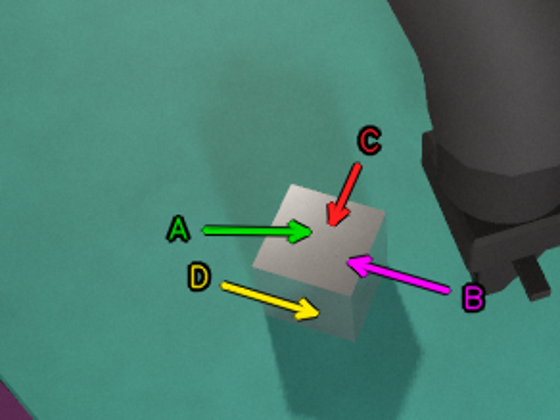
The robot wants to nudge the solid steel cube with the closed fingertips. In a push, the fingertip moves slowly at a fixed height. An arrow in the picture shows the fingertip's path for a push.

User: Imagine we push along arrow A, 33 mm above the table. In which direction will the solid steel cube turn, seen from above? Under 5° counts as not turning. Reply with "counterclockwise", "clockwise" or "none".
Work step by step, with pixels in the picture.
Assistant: The push goes from (205, 230) to (306, 232).
In the picture, it goes mostly right.
The center of mass is at (323, 264).
The push's line passes above the center of mass.
Pushing right, above the center of mass, turns it clockwise.
Answer: clockwise
